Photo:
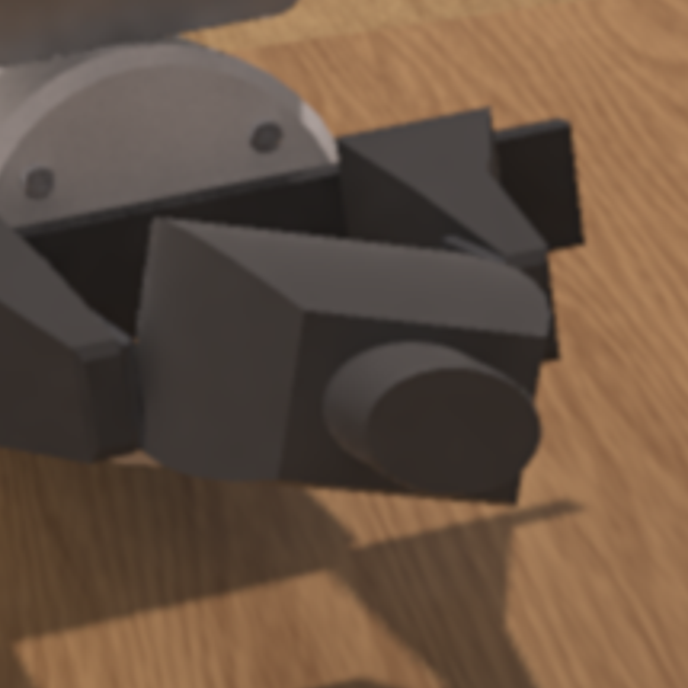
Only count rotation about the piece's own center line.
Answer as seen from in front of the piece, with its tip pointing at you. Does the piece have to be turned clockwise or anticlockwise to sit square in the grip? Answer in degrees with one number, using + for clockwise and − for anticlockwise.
-18
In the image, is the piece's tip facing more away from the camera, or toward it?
Toward
